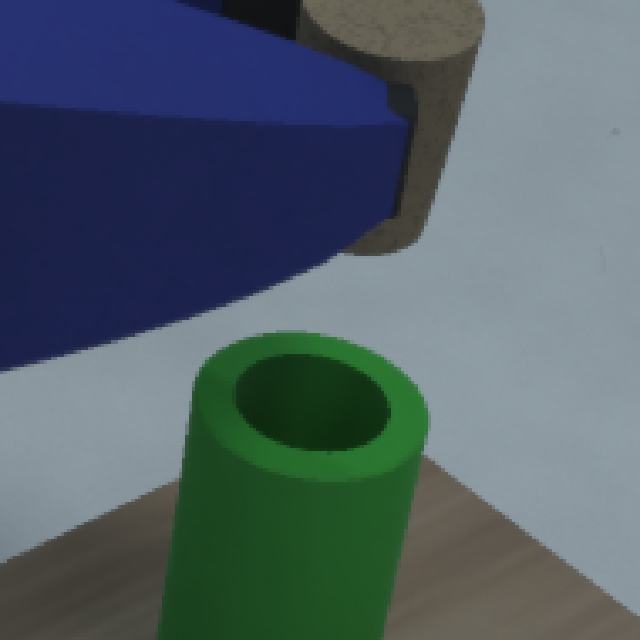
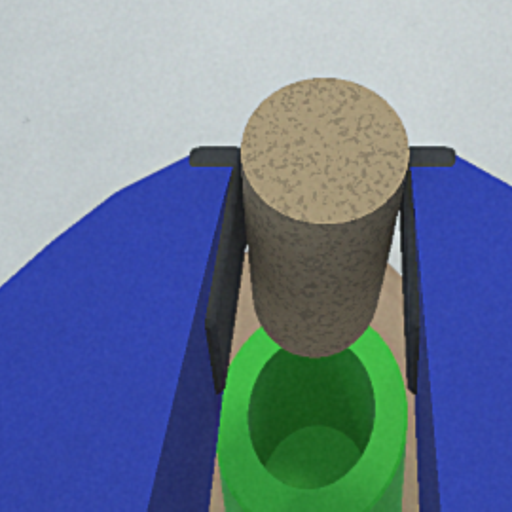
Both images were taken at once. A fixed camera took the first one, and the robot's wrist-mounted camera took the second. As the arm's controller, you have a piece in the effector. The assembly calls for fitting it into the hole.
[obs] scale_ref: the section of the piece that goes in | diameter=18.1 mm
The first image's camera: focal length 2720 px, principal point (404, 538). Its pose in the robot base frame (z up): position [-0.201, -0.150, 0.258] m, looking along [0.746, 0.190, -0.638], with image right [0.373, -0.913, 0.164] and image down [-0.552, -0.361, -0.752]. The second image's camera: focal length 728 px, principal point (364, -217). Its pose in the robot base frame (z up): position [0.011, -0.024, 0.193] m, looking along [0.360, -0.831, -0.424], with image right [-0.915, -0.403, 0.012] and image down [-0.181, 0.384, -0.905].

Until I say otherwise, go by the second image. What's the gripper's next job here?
Swing the piece's rear end 3° left, pivoting on its leading end. Move the piece 1 mm left. Then guide it straight in.
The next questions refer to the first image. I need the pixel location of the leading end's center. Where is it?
(352, 209)
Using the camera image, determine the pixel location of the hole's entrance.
(312, 401)
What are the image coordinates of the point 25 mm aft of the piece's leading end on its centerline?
(392, 16)
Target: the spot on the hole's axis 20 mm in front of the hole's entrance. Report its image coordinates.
(337, 261)
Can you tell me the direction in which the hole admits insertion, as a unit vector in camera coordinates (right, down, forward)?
[-0.16, 0.75, 0.64]
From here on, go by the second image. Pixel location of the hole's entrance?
(311, 406)
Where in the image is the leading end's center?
(316, 285)
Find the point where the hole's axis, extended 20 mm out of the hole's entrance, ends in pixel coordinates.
(309, 325)
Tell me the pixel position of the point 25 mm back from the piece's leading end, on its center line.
(325, 150)
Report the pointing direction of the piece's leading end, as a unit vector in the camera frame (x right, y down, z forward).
[-0.07, 0.91, 0.41]
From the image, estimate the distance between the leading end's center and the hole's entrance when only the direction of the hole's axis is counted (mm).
28 mm
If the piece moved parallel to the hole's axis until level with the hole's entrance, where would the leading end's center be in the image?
(319, 402)
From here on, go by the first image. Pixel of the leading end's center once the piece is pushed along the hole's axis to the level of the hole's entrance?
(316, 407)
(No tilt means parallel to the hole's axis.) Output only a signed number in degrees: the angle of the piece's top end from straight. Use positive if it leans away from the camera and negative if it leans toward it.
-3
